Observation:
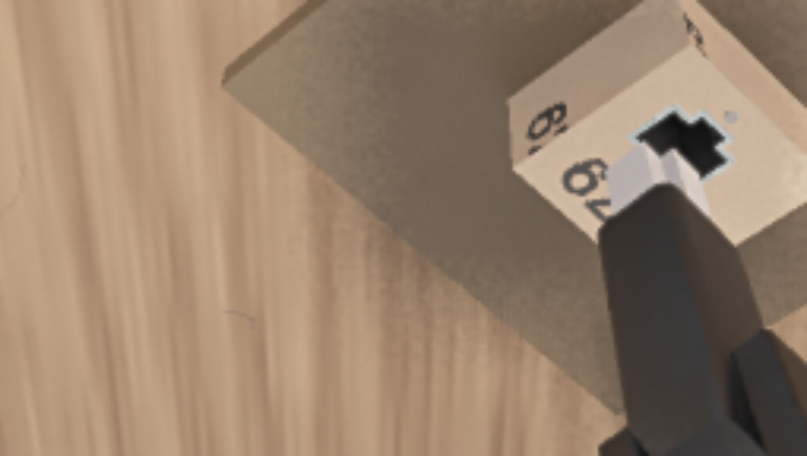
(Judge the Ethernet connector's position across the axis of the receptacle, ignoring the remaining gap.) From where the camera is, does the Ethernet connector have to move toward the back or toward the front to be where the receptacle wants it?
back
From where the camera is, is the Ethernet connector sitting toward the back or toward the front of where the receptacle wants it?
front
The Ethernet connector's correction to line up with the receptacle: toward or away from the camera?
Away
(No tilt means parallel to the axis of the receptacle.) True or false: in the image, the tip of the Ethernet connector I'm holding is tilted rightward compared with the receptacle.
False
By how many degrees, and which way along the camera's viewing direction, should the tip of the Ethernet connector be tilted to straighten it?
11° toward the camera
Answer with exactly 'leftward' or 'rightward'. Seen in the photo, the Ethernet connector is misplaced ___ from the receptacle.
leftward
